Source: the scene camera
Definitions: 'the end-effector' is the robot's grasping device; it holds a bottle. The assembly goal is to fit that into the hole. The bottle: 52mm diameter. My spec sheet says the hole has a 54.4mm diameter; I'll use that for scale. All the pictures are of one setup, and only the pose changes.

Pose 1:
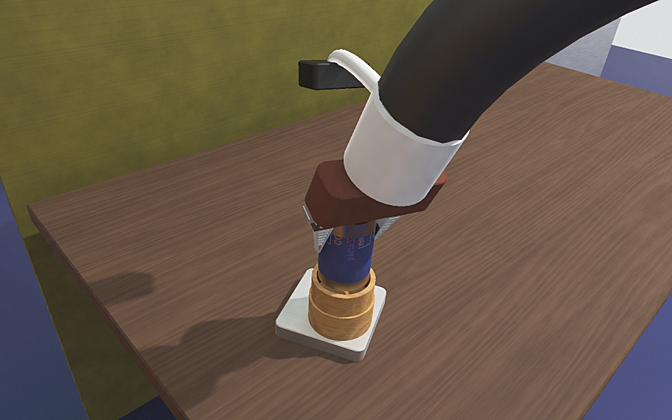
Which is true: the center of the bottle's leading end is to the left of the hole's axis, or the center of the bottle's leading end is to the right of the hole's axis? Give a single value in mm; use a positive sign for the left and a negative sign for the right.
0
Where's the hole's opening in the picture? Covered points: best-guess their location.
(343, 275)
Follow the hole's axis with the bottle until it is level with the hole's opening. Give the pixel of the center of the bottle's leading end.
(343, 275)
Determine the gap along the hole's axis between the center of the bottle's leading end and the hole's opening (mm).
0

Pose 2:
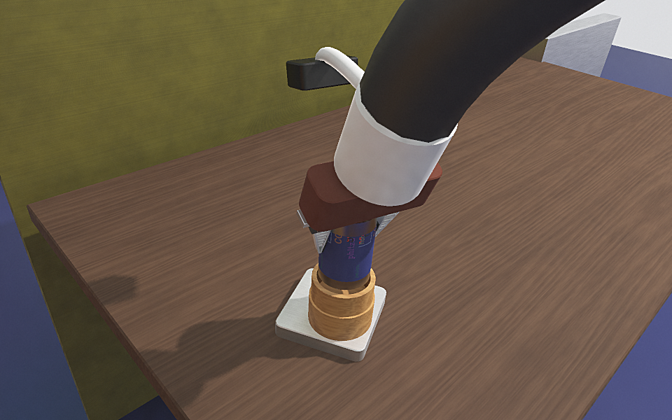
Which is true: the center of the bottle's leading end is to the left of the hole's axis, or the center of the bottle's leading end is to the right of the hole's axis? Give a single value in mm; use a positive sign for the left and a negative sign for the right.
0
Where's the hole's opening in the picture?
(343, 275)
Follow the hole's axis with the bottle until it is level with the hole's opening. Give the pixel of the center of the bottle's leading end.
(343, 275)
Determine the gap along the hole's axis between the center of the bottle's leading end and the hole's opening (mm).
3

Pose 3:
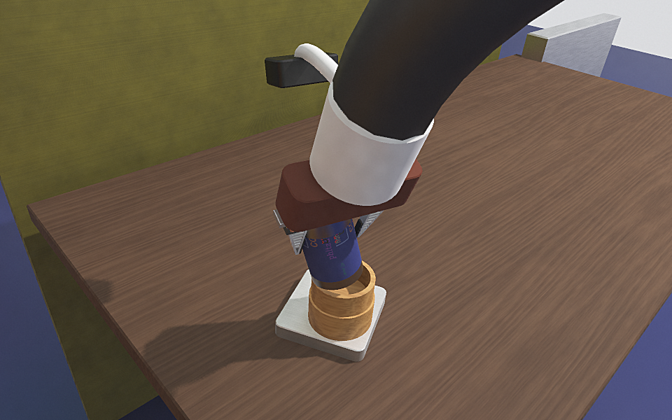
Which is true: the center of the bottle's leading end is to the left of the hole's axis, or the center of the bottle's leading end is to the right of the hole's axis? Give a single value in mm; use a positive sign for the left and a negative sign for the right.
6
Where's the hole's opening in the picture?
(343, 275)
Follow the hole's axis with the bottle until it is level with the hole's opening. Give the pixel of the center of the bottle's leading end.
(336, 278)
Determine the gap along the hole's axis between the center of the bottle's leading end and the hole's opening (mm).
8

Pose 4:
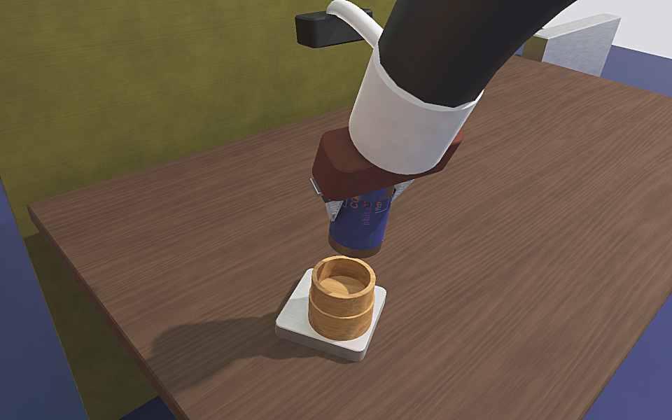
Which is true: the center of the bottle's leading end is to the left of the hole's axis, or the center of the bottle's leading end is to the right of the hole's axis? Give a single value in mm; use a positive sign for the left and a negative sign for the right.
-7
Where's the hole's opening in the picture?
(343, 275)
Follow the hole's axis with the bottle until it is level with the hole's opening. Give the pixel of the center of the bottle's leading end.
(351, 274)
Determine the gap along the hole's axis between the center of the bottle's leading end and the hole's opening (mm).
40

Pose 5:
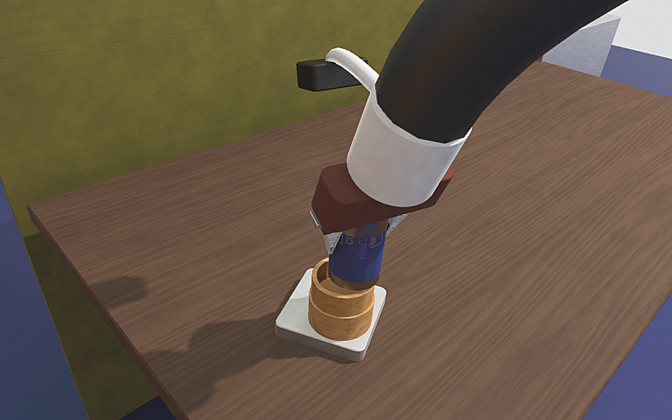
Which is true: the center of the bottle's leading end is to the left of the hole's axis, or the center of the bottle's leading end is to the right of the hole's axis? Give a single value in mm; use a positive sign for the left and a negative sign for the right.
-10
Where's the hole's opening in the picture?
(343, 275)
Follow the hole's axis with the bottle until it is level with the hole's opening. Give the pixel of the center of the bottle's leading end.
(353, 276)
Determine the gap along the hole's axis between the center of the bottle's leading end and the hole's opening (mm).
3

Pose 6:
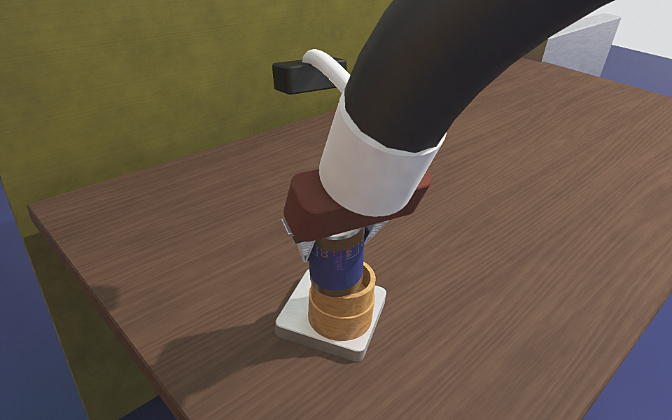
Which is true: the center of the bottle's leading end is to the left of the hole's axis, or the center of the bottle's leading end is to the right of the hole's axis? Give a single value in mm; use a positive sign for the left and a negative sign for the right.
7
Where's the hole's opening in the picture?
(343, 275)
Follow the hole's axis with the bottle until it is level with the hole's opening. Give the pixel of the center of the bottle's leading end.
(336, 280)
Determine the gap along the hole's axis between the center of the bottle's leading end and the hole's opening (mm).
4

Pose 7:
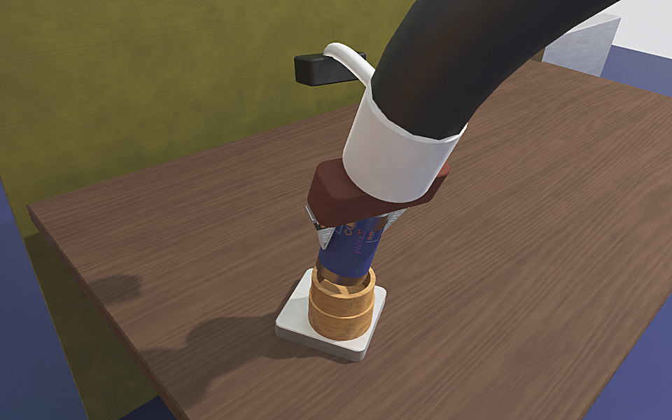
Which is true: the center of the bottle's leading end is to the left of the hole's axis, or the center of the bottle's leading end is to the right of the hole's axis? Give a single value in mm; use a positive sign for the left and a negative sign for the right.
4
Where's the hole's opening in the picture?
(343, 275)
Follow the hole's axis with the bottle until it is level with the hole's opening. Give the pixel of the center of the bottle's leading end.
(340, 275)
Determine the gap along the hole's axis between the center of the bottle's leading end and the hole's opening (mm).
6
